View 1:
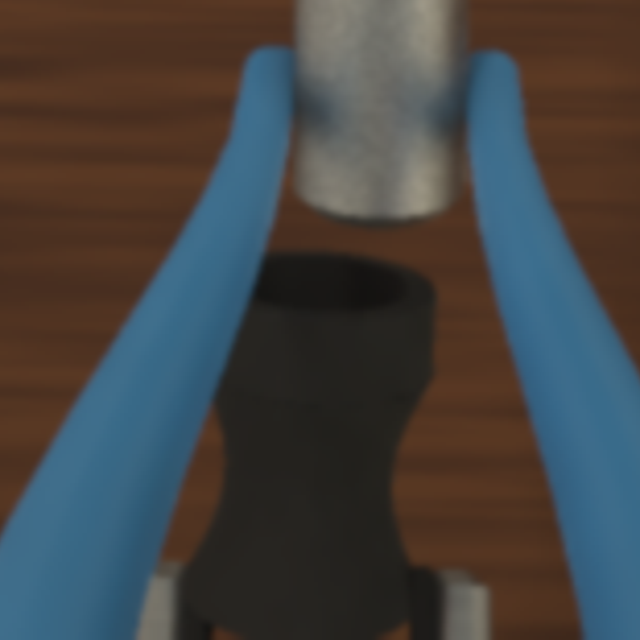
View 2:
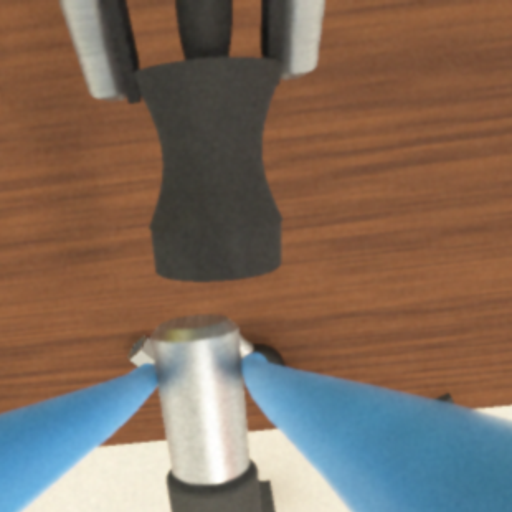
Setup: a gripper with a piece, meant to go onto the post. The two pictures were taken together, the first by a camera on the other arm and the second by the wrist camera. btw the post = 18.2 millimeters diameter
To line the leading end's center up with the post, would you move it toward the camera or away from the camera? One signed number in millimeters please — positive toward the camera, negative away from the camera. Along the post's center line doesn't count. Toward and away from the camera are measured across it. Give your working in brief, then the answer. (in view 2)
View 2: leading end at [218, 267], post at [193, 321]
View 1: leading end at [320, 282], post at [378, 203]
Let g be the gap along the axis, d the offset away from view 2's camera, and s the offset to the right in view 2
s ≈ 6.2 mm
In view 2 it looks 10.0 mm out along the axis: 0.98 g + 0.19 d - 0.01 s = 10.0
In view 1 it looks 8.3 mm out along the axis: 0.94 g - 0.35 d - 0.02 s = 8.3
Solving: g = 9.8 mm, d = 2.3 mm
Answer: 2.3

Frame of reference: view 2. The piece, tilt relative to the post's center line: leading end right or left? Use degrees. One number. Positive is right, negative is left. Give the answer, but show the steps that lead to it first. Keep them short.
Leading end at [218, 267]
30 mm back along its center line: [208, 87]
If it were straight, that would be at [200, 91]
The difference has a component of 7.1 px right
At about 5.75 px/mm, that's 7.1 / 5.75 = 1.2 mm
Its rear end leans asin(1.2 / 30) = 2° that way, so its leading end points left
Answer: -2

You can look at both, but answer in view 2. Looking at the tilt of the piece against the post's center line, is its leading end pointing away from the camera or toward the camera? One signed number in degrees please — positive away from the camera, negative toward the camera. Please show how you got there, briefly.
If it were straight, the piece would be seen about 85° from end-on
It's seen about 79° from end-on
Its rear end leans 85 - 79 = 6° toward the camera, so its leading end points away from the camera
Answer: 6
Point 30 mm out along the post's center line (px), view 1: [374, 477]
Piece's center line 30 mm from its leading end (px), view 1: [302, 566]
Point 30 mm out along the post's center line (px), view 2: [172, 156]
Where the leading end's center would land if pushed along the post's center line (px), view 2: [222, 316]
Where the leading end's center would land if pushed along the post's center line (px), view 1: [321, 193]
